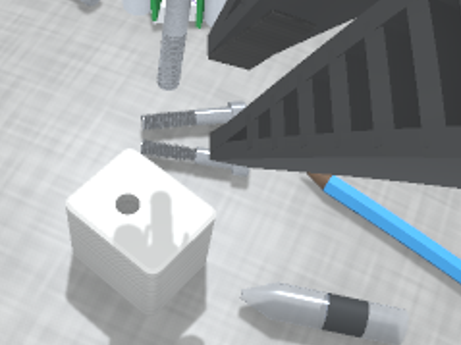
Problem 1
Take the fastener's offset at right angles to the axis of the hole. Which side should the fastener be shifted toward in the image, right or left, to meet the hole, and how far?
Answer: Left, 12.7 mm
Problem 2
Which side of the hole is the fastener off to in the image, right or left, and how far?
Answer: Right, 12.7 mm
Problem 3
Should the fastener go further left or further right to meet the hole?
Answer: left
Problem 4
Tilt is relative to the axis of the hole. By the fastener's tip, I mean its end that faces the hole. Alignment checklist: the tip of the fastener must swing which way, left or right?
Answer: right
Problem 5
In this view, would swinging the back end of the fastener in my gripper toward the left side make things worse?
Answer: No
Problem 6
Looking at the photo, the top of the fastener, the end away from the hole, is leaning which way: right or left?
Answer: right
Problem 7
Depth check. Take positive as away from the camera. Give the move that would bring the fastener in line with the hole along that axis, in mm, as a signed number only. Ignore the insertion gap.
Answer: -25.5
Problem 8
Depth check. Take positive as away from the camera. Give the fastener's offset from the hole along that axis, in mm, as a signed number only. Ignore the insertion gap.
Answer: +25.5
